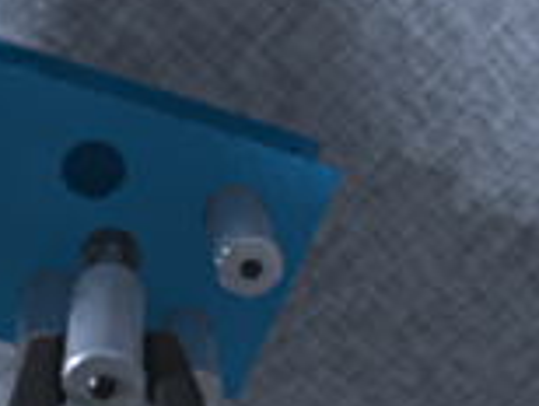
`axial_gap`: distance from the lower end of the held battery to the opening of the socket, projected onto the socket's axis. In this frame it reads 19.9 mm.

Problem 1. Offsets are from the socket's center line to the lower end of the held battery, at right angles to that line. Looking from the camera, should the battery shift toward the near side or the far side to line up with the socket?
Near side
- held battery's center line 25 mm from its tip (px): x=107, y=312
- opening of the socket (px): x=93, y=170
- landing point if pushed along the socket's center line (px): x=110, y=218
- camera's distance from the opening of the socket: 20.7 cm
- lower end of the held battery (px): x=110, y=255
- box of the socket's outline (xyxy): [61, 140, 125, 200]
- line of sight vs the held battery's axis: 27 degrees
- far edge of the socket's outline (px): x=92, y=200

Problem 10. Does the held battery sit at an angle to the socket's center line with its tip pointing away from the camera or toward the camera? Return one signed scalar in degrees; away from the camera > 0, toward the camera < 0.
0
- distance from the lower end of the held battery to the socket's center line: 13.1 mm
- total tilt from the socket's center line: 1 degree
